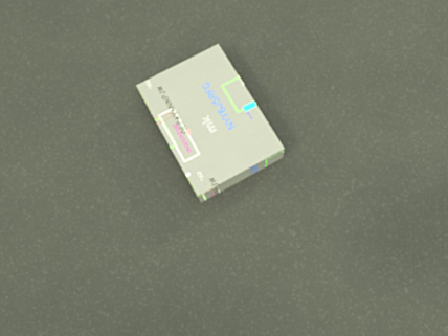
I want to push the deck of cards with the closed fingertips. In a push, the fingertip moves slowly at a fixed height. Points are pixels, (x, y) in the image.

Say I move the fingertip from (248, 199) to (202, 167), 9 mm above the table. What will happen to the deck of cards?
It slides, and turns clockwise by about 20° (seen from above).
